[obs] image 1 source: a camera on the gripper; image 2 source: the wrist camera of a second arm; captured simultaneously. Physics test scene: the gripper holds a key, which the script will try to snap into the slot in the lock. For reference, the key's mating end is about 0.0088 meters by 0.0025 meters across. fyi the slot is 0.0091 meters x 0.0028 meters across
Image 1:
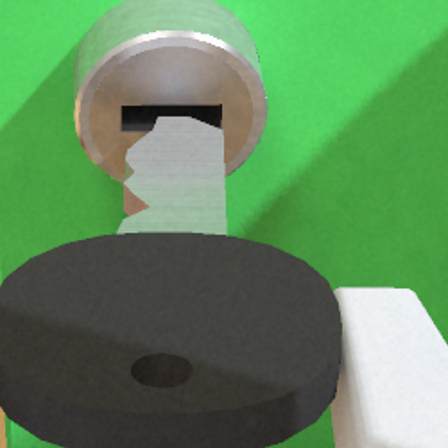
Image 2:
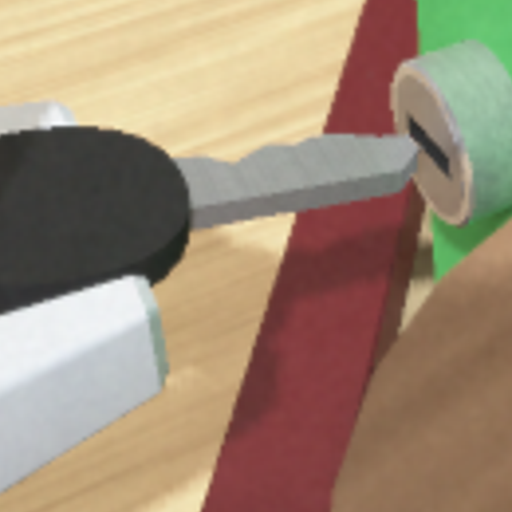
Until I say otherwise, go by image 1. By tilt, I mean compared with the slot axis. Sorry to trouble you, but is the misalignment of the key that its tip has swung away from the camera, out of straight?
Yes

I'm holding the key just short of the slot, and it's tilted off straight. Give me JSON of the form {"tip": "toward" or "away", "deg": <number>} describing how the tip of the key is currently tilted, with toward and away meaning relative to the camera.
{"tip": "away", "deg": 10}

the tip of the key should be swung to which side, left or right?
left

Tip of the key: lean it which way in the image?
Left
